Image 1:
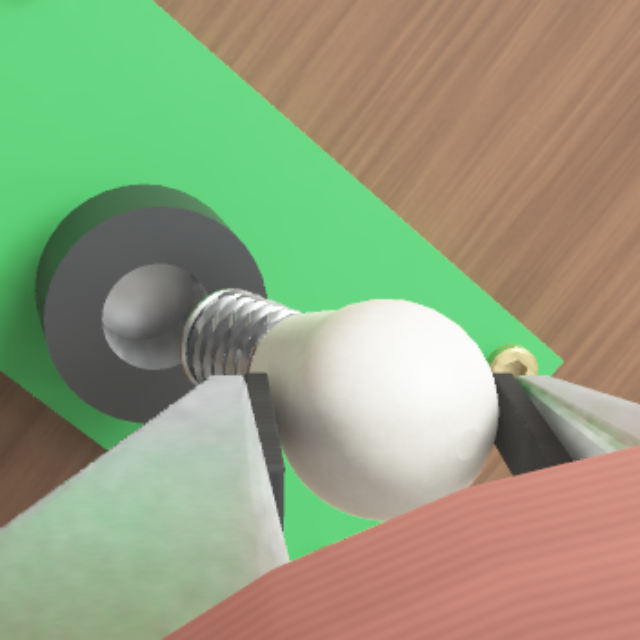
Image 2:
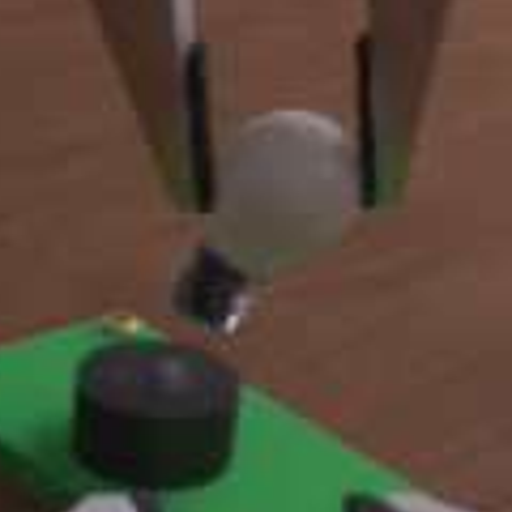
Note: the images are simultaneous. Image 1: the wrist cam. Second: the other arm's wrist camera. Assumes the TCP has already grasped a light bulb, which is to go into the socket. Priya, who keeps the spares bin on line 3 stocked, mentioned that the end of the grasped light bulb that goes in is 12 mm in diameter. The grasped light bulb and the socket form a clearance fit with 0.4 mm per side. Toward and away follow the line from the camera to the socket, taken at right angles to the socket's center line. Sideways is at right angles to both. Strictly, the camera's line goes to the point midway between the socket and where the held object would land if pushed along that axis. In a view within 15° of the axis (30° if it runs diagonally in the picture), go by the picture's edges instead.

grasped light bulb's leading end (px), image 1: x=220, y=339
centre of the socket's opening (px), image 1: x=157, y=317
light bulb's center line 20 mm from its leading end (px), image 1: x=347, y=393
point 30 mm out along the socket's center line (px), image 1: x=205, y=405
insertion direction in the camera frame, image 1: [-0.17, -0.26, 0.95]
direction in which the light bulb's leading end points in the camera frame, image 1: [-0.60, -0.24, 0.76]
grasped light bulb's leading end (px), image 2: x=197, y=308
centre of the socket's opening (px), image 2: x=158, y=377
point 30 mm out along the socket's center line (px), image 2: x=174, y=200
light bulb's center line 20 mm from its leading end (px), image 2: x=269, y=210
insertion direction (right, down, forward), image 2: [-0.04, 0.88, 0.47]
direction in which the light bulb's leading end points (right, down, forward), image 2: [-0.47, 0.70, 0.53]
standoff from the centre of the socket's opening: 12.3 mm
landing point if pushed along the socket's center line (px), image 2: x=190, y=379
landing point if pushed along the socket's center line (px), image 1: x=199, y=307

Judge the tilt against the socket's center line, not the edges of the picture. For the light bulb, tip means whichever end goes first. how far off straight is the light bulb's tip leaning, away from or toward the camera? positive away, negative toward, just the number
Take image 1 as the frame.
-15.7°

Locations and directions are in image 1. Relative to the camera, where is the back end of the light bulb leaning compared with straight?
Away from the camera

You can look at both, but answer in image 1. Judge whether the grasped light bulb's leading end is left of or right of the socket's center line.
right

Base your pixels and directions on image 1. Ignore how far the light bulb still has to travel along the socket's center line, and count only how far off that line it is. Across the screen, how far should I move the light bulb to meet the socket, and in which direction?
4.8 mm to the left

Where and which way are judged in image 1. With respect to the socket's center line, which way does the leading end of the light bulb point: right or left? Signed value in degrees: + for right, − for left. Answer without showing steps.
-22.6

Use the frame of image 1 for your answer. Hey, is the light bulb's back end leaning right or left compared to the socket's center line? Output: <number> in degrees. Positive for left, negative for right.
-22.6
